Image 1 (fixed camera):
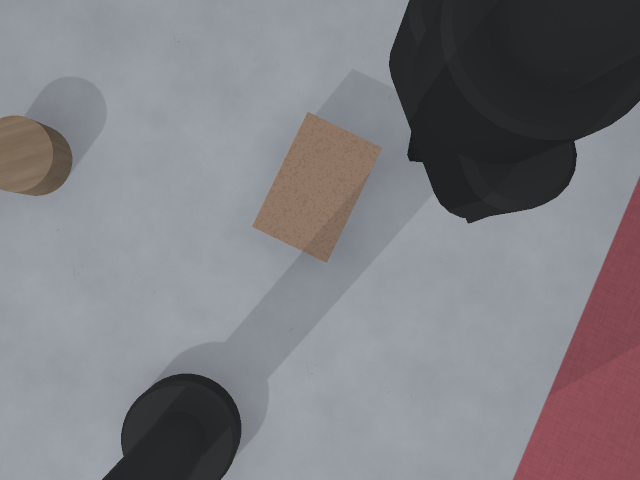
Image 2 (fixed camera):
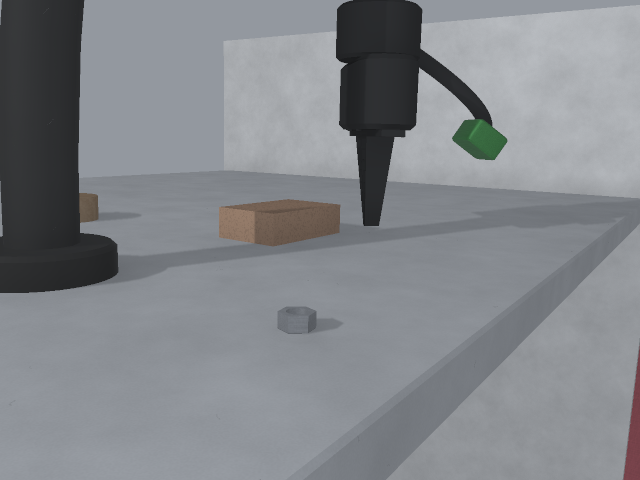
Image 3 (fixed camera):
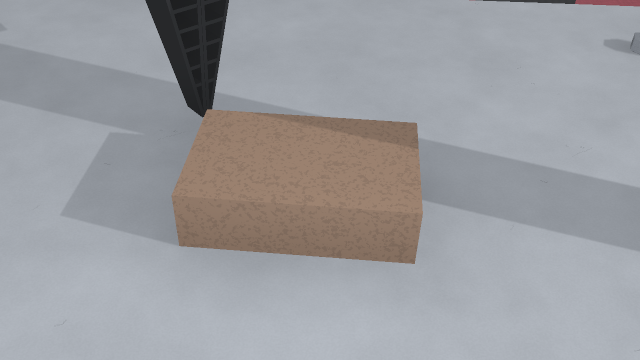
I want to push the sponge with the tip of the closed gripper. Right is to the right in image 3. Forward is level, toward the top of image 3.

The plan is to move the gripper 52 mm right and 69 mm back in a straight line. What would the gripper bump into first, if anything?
The sponge
